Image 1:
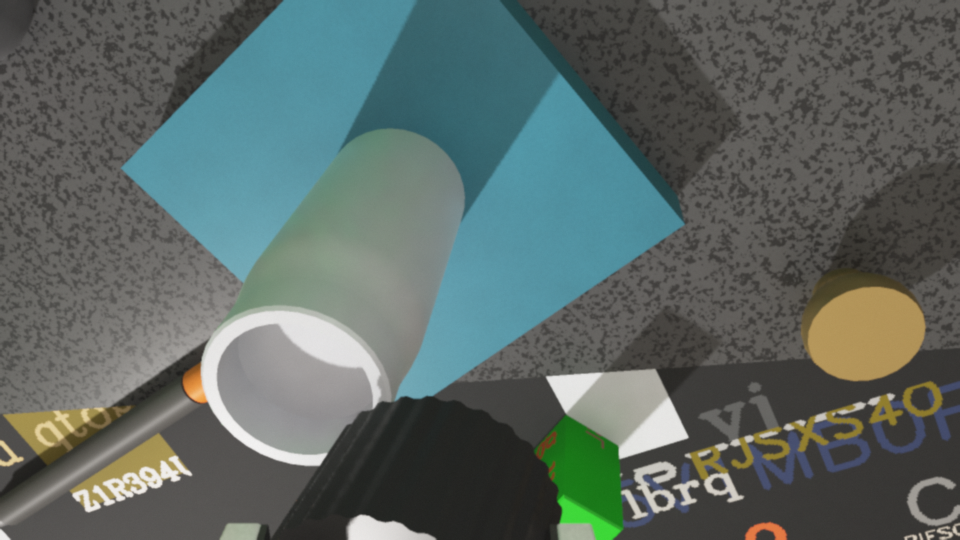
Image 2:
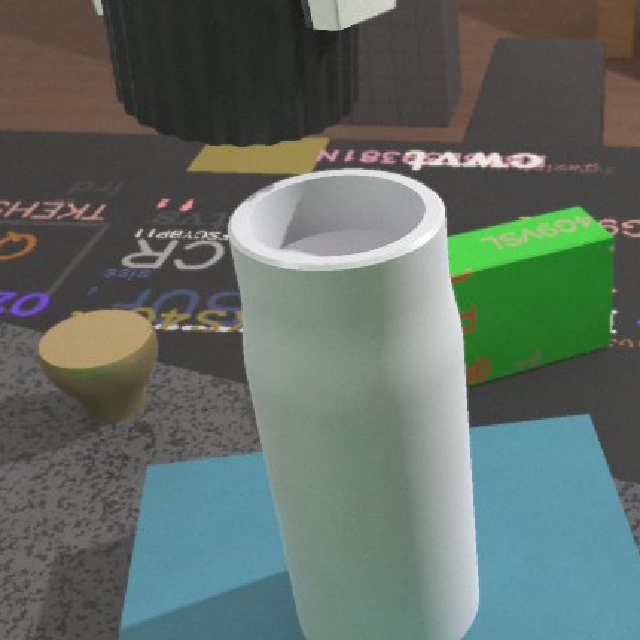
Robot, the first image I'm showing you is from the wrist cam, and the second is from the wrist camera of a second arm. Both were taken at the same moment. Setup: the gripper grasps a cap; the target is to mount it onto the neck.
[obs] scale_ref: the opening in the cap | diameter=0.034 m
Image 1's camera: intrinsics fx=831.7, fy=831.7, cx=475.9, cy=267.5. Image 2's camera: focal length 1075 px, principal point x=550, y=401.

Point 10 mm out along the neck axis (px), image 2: x=328, y=152
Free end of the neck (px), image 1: x=294, y=392
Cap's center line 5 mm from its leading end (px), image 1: x=433, y=517
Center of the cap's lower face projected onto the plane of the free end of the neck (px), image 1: x=453, y=449
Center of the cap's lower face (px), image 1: x=443, y=496
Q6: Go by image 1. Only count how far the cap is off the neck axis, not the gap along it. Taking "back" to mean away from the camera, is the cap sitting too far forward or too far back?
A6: too far back
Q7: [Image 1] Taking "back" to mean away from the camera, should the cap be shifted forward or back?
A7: forward
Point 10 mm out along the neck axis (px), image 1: x=275, y=429
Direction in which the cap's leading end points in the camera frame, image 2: [-0.12, 0.74, 0.67]
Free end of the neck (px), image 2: x=337, y=213
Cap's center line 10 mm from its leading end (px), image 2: x=235, y=29
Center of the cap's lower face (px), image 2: x=240, y=88
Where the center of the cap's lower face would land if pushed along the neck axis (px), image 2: x=252, y=153
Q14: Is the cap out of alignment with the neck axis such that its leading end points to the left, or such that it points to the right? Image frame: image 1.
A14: Right
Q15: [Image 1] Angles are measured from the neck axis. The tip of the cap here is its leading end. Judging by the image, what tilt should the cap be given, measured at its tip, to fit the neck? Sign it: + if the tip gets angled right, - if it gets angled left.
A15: -8°
